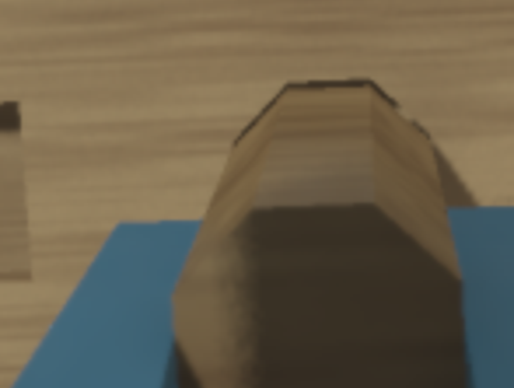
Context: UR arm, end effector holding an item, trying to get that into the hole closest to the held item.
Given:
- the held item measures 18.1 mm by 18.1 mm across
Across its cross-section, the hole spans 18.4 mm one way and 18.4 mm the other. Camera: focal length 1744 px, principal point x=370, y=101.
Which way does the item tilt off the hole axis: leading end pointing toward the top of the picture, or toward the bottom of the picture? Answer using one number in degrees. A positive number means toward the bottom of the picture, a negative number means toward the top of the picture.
-0.2
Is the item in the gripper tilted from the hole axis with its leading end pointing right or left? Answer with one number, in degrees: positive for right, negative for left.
0.1
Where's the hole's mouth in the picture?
x=333, y=178
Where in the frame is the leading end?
x=333, y=186
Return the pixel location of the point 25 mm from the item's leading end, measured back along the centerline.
x=327, y=251
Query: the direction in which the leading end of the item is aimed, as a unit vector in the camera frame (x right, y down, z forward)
[-0.01, -0.15, 0.99]
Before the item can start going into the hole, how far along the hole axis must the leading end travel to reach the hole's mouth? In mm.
Unclear from nearly end-on: probably 0 to 13 mm. A look from the side would settle it.
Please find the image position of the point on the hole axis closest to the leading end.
x=333, y=186
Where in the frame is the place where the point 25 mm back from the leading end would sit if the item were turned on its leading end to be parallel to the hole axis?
x=328, y=250
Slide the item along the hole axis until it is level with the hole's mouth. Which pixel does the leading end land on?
x=333, y=177
